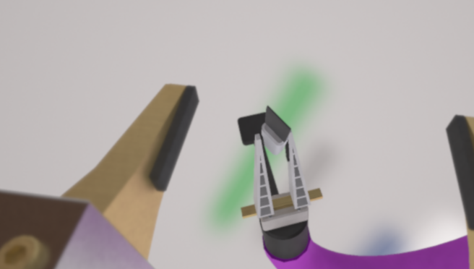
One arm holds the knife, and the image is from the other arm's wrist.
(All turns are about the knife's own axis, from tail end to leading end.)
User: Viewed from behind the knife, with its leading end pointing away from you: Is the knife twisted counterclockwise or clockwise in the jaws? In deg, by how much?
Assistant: clockwise, 30.9°

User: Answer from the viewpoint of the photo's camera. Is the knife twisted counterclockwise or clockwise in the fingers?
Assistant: counterclockwise
